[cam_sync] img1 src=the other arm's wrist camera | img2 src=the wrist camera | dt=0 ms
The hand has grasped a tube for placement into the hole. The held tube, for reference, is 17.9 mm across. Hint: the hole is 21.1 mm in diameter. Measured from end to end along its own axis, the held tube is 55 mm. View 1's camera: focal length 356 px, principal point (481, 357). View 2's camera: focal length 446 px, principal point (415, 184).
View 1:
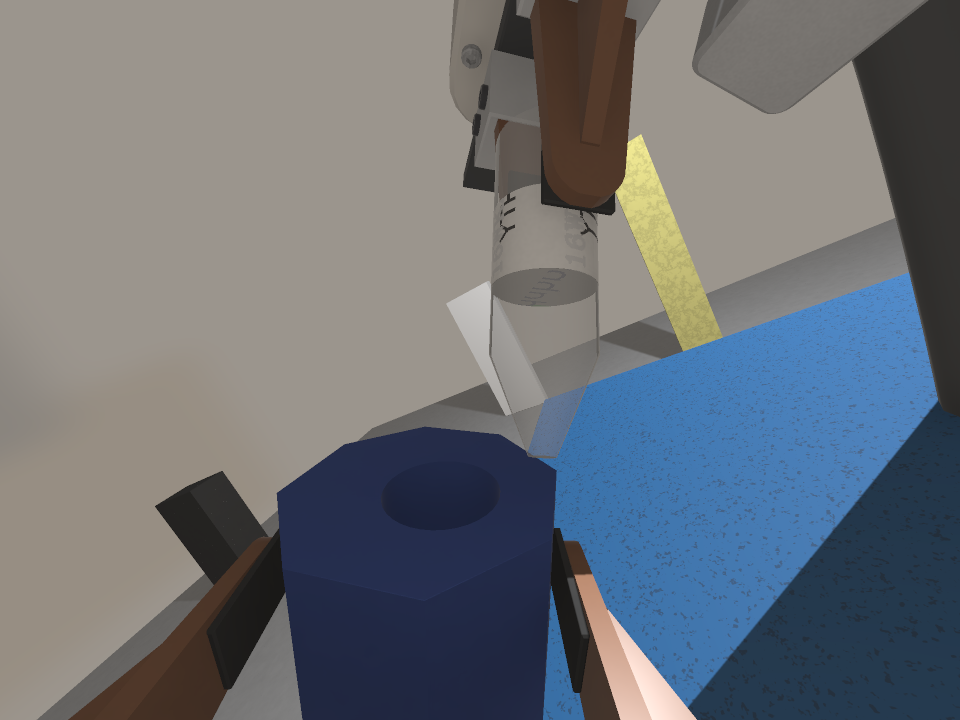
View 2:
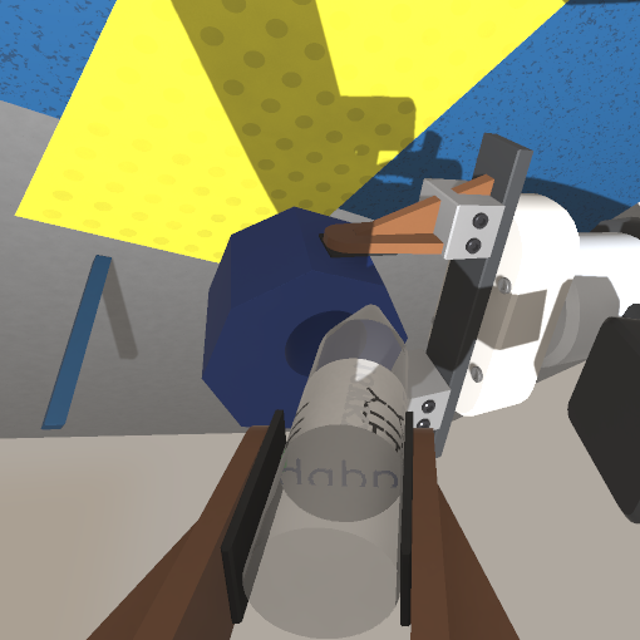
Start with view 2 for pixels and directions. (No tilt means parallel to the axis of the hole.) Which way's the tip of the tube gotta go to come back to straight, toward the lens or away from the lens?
Toward
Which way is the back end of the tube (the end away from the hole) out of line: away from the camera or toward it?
Toward it
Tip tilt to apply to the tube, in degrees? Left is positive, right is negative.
+19.0°
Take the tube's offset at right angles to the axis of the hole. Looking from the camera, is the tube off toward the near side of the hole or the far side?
Near side
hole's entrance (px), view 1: (441, 490)
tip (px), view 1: (542, 456)
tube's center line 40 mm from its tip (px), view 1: (543, 224)
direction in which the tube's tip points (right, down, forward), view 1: [-0.04, 0.98, -0.17]
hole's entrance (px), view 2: (327, 344)
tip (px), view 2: (371, 313)
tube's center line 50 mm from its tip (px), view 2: (330, 536)
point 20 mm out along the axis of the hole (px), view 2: (343, 407)
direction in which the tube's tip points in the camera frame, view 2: [0.01, -0.28, 0.96]
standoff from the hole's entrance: 10 mm
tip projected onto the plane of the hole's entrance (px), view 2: (361, 289)
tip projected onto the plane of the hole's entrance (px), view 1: (539, 511)
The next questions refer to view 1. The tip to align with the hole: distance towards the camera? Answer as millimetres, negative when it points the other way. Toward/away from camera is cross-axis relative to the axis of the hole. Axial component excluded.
-6
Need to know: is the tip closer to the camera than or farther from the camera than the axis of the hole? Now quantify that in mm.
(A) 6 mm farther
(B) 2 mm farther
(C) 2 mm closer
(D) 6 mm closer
D
